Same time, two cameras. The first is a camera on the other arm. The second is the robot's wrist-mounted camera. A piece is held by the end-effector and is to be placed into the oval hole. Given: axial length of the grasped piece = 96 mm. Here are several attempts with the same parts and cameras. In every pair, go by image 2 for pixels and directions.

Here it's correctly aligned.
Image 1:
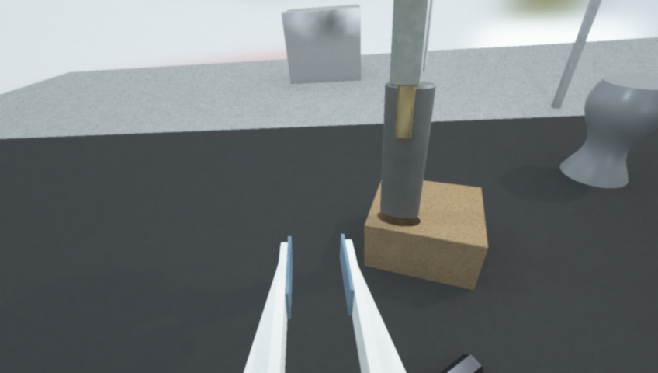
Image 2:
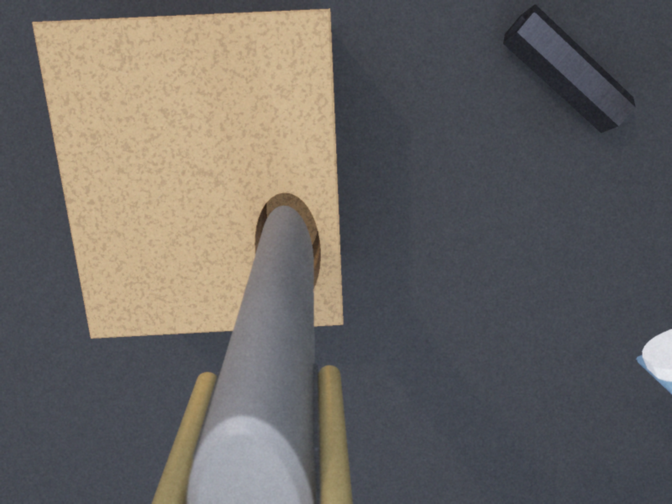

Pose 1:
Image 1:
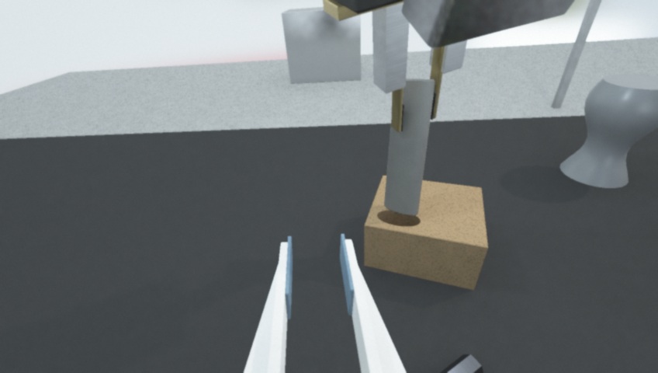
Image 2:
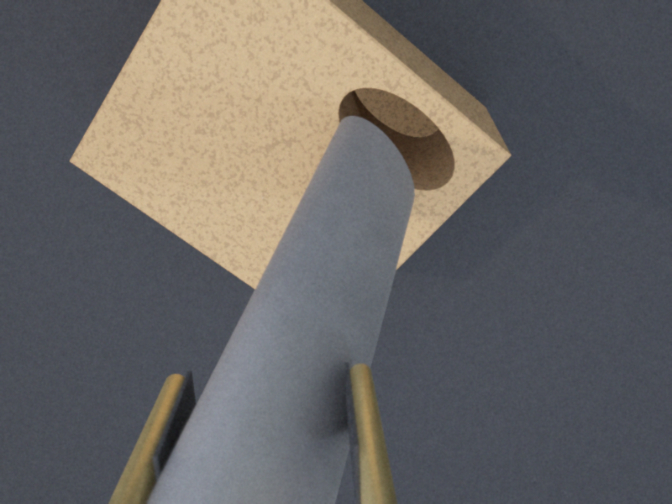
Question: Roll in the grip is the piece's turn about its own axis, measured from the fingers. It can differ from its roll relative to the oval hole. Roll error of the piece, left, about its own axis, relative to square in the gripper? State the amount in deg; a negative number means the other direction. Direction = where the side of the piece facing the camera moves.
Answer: 31
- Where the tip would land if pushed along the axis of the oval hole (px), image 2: (377,160)
